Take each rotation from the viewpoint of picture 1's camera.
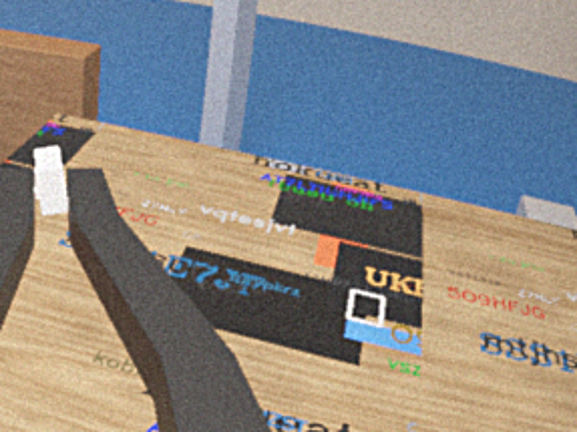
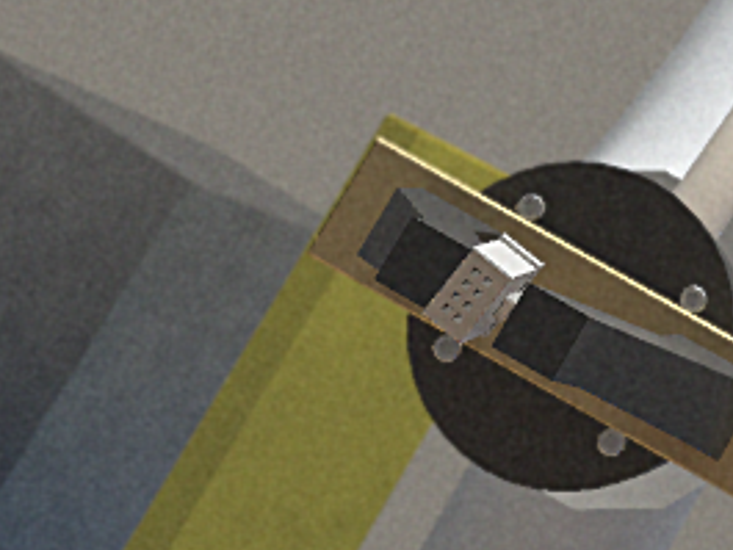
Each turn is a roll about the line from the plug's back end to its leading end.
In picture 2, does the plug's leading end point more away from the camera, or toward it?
toward
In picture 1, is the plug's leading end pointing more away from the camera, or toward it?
away
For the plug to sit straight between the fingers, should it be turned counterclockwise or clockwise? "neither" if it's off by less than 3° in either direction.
clockwise
